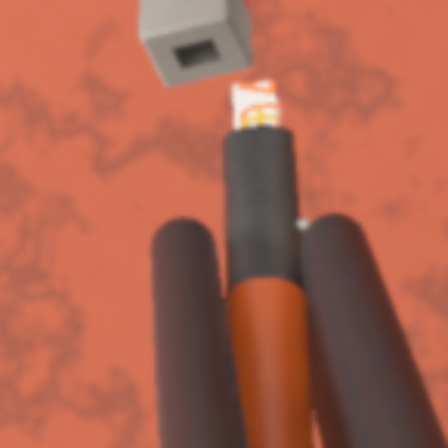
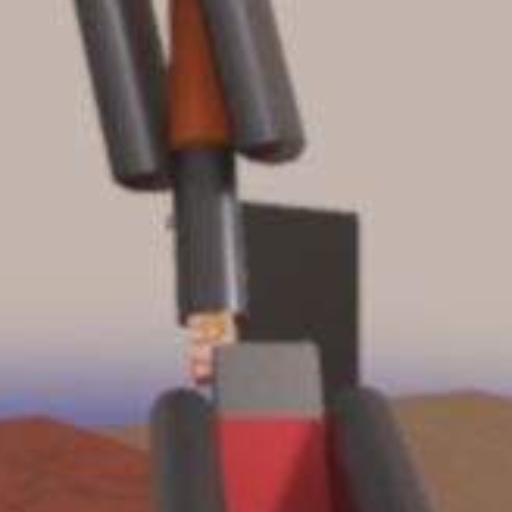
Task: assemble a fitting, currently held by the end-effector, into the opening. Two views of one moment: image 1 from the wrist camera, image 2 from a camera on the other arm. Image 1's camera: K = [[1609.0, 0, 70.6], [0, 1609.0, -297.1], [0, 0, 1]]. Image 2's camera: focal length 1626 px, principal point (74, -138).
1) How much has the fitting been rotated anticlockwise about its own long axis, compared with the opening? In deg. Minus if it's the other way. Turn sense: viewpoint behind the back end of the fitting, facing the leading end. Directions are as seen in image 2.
-10.1

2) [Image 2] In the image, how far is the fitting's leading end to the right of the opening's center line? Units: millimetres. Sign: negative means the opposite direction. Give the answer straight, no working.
-4

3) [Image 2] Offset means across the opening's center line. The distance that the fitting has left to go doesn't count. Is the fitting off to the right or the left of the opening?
It's off to the left.

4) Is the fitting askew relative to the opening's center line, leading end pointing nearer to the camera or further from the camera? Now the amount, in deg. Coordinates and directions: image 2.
3.3 degrees further

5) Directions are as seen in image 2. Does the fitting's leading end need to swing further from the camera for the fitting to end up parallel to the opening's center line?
No

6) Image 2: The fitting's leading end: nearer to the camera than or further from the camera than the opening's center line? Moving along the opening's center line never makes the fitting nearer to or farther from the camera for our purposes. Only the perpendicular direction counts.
Further

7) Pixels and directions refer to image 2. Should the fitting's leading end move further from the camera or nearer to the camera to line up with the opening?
Nearer

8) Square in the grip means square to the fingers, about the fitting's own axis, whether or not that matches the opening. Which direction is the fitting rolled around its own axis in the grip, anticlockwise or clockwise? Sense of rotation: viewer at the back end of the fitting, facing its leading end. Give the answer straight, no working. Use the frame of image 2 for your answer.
Anticlockwise
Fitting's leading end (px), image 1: (256, 92)
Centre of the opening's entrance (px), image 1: (196, 54)
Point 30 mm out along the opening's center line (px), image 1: (206, 355)
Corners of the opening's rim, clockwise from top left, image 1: (170, 48), (212, 38), (222, 59), (181, 69)
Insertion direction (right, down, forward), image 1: [0.04, -0.57, 0.82]
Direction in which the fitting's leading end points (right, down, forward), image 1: [0.06, -0.52, 0.85]
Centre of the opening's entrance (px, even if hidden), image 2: (261, 362)
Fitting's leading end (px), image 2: (214, 380)
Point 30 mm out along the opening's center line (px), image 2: (239, 72)
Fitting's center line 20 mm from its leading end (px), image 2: (204, 176)
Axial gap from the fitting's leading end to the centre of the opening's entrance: 1 mm
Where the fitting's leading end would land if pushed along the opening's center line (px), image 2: (215, 392)
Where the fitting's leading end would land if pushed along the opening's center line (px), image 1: (255, 83)

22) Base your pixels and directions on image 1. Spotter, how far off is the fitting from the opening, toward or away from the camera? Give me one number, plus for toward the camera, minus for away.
-4 mm

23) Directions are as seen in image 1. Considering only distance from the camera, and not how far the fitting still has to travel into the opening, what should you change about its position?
Move it closer to the camera
